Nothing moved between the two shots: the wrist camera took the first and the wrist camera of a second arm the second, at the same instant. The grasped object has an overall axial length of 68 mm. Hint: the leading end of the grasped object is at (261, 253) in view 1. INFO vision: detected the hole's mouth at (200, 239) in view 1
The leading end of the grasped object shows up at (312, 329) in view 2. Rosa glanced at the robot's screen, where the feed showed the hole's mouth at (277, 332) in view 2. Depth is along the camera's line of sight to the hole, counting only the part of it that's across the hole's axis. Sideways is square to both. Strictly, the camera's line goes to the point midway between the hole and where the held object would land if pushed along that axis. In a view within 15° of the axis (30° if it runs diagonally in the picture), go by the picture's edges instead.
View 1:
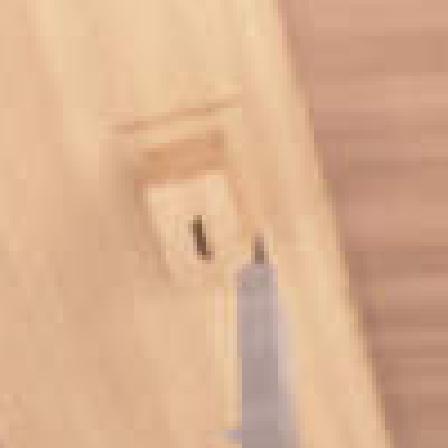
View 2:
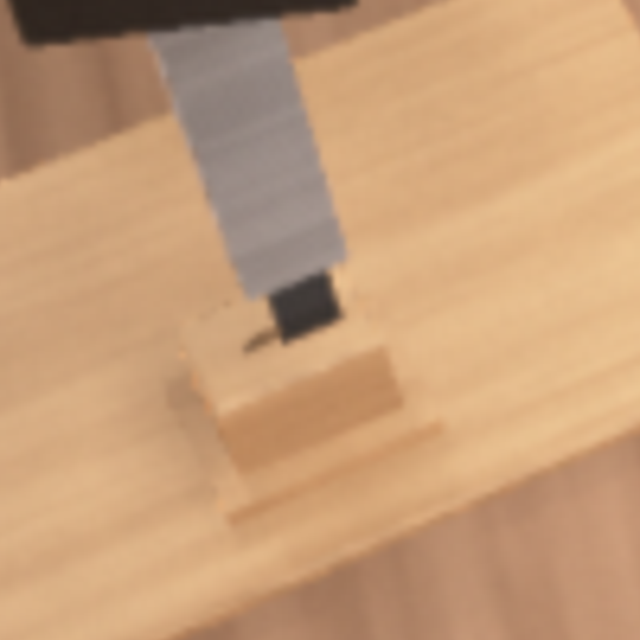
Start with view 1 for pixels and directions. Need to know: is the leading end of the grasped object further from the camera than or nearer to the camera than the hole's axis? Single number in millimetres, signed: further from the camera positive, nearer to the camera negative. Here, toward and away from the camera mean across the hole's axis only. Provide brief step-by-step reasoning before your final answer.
View 1: leading end at (261, 253), hole at (200, 239)
View 2: leading end at (312, 329), hole at (277, 332)
Let g be the gap along the axis, d the offset away from view 1's camera, and s the offset to the right in view 1
s ≈ 5.5 mm
In view 1 it looks 1.1 mm out along the axis: 0.47 g + 0.88 d - 0.03 s = 1.1
In view 2 it looks 2.1 mm across the axis (right is positive): -0.99 d - 0.14 s = 2.1
Solving: g = 8.1 mm, d = -2.9 mm
=> -2.9
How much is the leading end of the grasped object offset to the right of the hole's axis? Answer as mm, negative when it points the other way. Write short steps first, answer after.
Leading end at (261, 253), hole at (200, 239)
Gap along the axis ≈ 8.1 mm
Pushed straight in, it lands at (259, 210)
Its miss has a component of 59.9 px to the right
Scale that way ≈ 10.99 px/mm
Offset = 59.9 / 10.99 = 5.5 mm
=> 5.5
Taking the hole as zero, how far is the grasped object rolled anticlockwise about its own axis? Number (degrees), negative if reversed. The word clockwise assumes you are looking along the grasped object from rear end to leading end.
0
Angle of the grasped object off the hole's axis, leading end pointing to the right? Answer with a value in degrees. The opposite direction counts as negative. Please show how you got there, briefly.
Leading end at (261, 253)
20 mm back along its center line: (267, 374)
If it were straight, that would be at (267, 376)
The difference has a component of 0.3 px to the right
At about 12.85 px/mm, that's 0.3 / 12.85 = 0.0 mm
Its rear end leans asin(0.0 / 20) = 0° that way
=> 0
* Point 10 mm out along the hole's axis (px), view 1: (199, 294)
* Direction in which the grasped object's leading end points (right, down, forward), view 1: [0.03, -0.52, 0.85]
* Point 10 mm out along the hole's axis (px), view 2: (247, 252)
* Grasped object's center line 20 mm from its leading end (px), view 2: (253, 151)
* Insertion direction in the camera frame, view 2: [-0.01, 0.44, 0.90]
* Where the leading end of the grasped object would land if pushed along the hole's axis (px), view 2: (333, 392)
